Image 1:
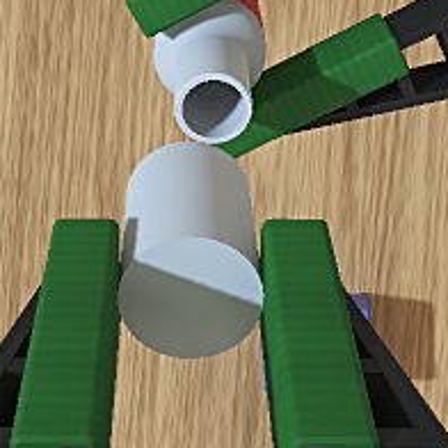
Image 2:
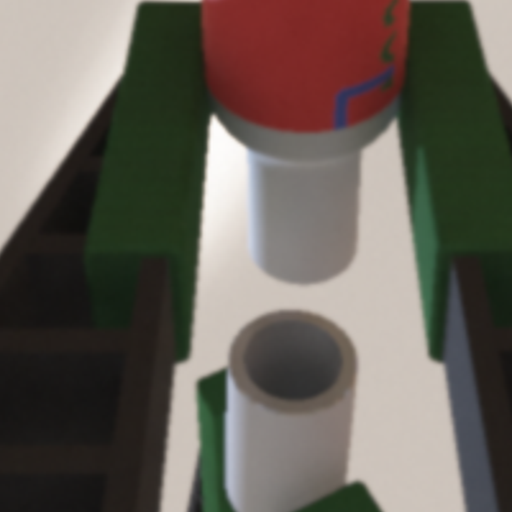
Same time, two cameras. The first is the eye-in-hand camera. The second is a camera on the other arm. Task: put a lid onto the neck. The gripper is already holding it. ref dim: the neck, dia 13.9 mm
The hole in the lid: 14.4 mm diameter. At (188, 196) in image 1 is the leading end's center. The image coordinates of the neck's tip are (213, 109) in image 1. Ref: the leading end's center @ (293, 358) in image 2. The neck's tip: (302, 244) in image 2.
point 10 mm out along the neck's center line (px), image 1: (215, 135)
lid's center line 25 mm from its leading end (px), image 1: (190, 284)
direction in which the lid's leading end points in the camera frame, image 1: [0.01, -0.48, 0.88]
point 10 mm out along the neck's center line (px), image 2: (302, 297)
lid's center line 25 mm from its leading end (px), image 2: (287, 466)
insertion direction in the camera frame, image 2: [0.00, -0.84, -0.55]
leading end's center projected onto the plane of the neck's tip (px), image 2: (293, 217)
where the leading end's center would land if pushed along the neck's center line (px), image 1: (187, 115)
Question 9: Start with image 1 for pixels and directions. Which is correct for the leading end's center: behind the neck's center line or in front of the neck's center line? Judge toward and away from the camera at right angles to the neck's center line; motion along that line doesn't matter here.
behind
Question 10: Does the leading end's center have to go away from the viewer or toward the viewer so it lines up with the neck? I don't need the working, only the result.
toward
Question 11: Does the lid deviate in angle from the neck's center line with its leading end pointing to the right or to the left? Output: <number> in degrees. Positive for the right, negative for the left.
0
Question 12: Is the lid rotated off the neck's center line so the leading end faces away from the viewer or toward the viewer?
away
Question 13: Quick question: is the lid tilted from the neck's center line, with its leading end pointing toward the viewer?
no
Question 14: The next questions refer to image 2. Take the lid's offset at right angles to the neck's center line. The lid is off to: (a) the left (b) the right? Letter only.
a
